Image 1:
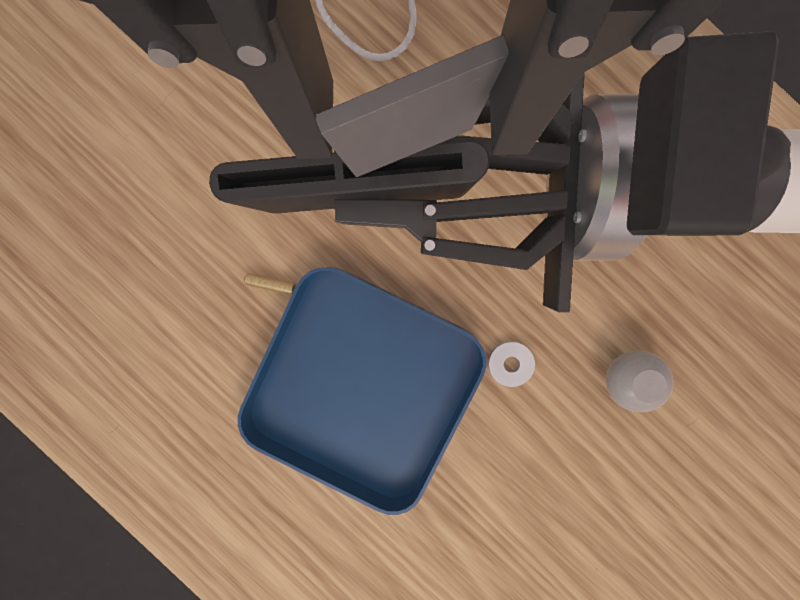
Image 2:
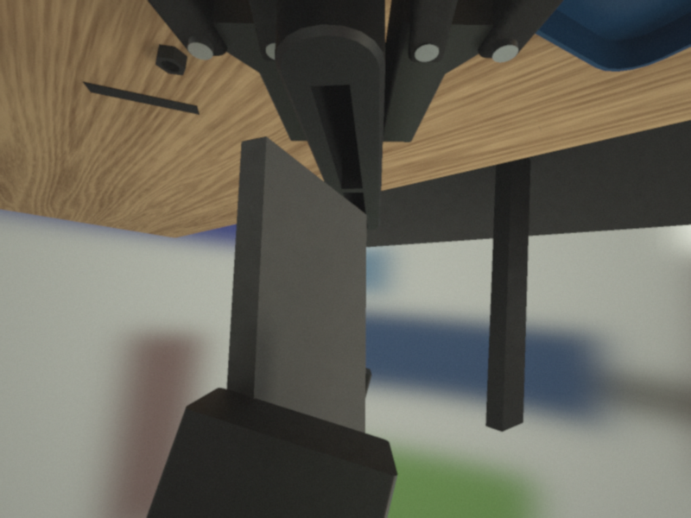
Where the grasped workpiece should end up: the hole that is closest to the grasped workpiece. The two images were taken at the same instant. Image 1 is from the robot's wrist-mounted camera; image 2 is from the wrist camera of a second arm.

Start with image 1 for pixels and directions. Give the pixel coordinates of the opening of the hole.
(402, 165)
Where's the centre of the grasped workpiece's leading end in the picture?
(411, 148)
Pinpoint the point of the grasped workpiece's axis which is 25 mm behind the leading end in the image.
(411, 128)
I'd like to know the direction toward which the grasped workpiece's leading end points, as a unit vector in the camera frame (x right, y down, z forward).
[0.03, -0.13, 0.99]
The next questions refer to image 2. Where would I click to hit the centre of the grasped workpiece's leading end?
(321, 187)
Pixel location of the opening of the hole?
(344, 152)
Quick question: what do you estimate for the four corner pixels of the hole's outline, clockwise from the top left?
(310, 86), (349, 84), (362, 188), (341, 189)
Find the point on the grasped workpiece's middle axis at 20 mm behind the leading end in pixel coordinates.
(318, 284)
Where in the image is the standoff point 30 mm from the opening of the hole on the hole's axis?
(342, 289)
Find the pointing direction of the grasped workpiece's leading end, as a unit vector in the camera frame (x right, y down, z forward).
[0.01, -0.99, 0.14]
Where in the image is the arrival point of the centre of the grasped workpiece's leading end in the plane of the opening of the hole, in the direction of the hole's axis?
(322, 145)
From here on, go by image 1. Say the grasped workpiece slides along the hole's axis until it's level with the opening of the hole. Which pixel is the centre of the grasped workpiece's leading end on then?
(411, 153)
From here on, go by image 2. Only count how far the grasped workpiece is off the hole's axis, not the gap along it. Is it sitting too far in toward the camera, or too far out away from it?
Too far in toward the camera
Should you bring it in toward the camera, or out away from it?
Out away from it
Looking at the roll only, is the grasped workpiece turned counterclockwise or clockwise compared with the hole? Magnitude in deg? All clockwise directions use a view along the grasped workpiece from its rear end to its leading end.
17 deg counterclockwise
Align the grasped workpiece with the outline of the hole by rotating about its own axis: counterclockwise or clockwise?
clockwise
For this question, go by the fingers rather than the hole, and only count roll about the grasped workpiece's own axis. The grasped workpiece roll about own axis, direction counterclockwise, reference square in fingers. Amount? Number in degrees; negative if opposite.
21
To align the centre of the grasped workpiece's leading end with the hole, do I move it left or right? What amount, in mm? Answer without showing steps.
5 mm right
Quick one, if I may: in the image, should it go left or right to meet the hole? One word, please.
right
